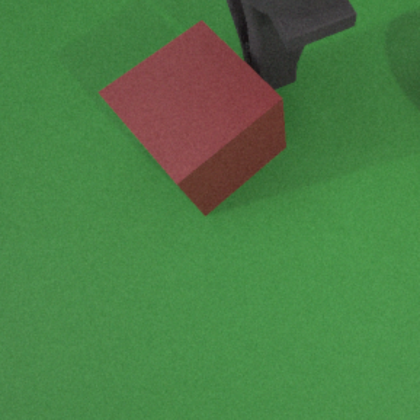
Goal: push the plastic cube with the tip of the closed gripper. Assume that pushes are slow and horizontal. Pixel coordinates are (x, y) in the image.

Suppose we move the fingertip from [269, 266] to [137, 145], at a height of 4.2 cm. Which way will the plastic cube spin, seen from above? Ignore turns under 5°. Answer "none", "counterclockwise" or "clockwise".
clockwise
